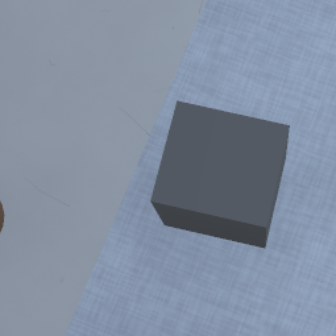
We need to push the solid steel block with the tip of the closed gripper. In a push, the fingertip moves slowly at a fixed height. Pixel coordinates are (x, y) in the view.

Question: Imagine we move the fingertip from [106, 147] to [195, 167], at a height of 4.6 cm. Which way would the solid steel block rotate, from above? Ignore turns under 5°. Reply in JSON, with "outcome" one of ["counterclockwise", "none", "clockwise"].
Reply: {"outcome": "none"}

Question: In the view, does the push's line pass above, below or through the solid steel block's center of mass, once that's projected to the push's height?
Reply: Through it

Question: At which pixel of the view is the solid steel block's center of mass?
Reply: [223, 178]

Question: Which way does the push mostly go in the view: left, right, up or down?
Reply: right
